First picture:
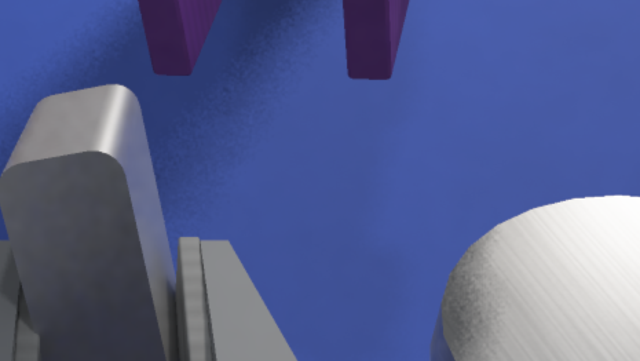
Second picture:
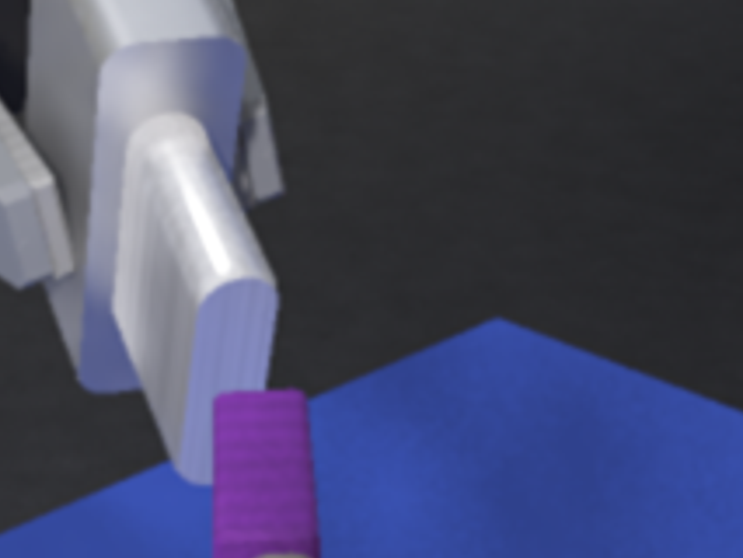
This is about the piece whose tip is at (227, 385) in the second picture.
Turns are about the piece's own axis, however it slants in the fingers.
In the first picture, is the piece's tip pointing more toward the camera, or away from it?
Away
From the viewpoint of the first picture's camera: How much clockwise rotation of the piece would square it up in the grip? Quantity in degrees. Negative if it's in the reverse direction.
12
